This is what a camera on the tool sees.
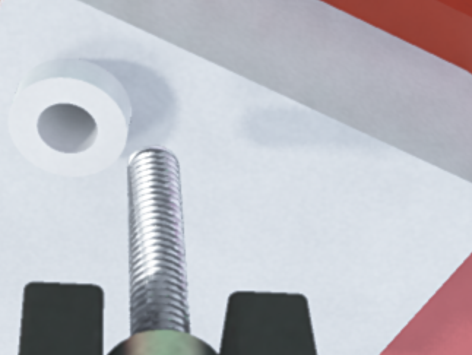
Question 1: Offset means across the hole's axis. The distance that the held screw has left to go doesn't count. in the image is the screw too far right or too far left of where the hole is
too far right
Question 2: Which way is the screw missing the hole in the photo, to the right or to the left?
It's missing it to the right.
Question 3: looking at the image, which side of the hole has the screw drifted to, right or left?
right
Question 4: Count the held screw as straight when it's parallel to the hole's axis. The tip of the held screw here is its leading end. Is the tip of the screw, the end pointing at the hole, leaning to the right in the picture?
No
